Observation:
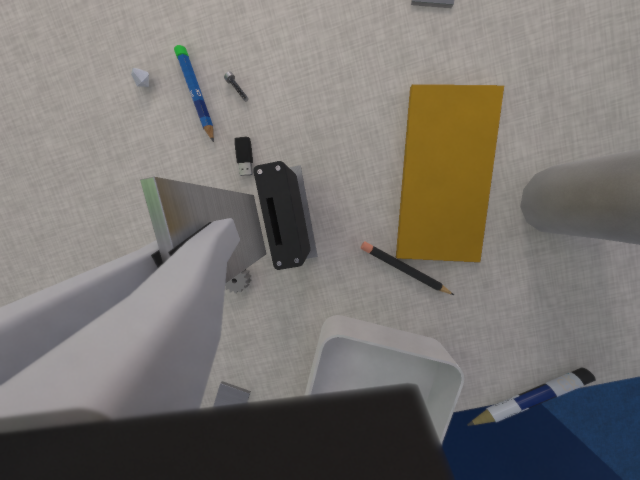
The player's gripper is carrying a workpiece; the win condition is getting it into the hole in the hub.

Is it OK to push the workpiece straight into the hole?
Yes. It's lined up and straight, so guide it straight in.
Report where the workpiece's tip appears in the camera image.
(257, 225)
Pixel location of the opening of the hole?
(274, 221)
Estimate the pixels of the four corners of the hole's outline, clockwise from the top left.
(265, 198), (272, 197), (282, 244), (275, 245)
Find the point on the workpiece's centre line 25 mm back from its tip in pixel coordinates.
(241, 229)
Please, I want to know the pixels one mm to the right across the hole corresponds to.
1.3
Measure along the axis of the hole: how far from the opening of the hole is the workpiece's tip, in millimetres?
Unclear when looking along the axis: probably 35 to 54 mm. A look from the side would help.
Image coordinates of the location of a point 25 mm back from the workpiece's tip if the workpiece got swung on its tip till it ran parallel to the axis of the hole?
(240, 229)
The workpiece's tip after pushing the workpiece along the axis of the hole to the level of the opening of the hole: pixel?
(274, 221)
